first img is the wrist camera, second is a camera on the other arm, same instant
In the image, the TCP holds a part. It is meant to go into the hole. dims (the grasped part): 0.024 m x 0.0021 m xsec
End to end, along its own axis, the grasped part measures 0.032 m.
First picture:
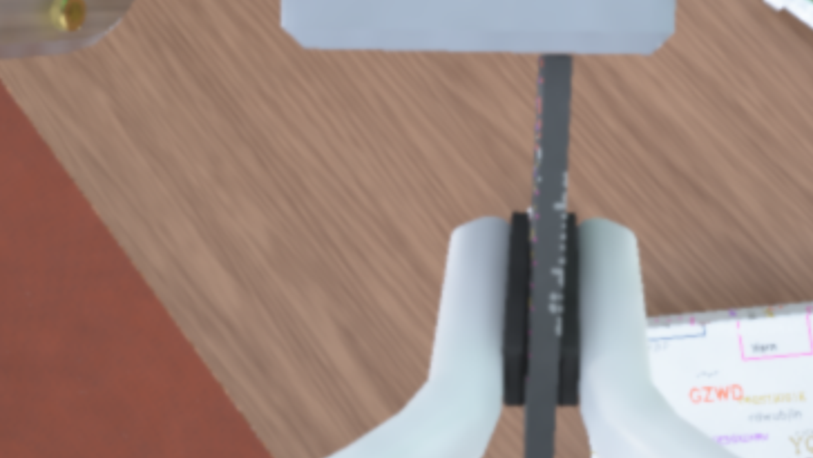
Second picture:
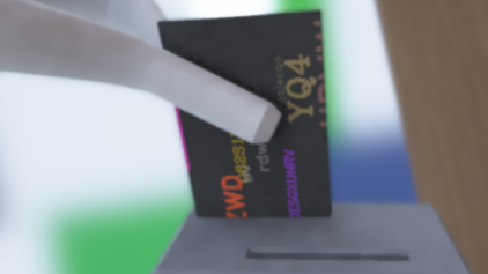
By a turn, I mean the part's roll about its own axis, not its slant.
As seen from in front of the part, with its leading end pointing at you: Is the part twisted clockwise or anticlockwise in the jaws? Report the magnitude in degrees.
Anticlockwise, 2°
